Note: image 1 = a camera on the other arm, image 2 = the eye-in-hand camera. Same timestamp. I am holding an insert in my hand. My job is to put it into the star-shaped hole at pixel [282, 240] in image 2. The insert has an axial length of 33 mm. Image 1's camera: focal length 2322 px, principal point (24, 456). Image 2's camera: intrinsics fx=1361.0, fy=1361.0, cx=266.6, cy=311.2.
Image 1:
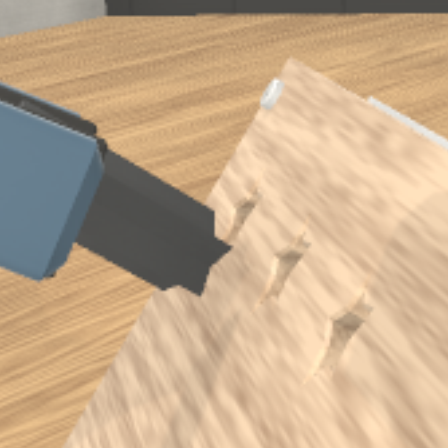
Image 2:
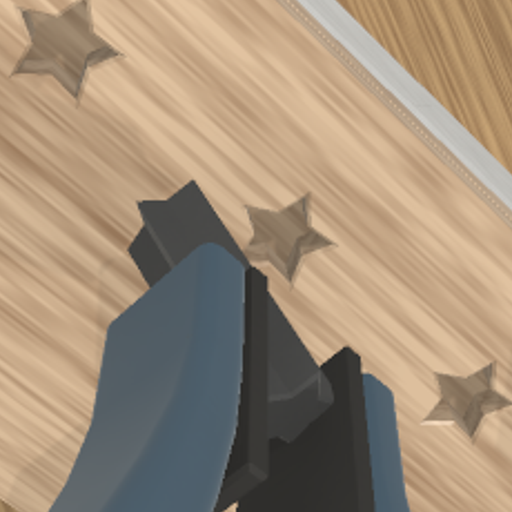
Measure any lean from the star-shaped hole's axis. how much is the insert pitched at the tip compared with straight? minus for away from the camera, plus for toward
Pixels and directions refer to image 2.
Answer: +19.7°
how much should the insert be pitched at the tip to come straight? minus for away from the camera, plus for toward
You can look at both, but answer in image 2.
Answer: -19.7°
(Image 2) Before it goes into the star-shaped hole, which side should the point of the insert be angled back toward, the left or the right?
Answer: It should be angled back toward the right.
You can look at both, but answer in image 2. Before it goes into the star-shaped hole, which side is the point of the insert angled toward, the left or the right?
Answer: It's angled toward the left.
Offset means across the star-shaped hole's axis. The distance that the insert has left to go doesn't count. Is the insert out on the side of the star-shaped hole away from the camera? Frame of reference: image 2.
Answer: No
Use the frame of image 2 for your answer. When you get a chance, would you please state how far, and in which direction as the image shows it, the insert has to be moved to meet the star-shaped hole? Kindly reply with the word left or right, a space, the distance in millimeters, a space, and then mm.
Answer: right 13.1 mm
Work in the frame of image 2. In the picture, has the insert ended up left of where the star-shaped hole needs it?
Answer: Yes
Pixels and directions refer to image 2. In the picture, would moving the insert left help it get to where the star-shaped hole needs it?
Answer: No
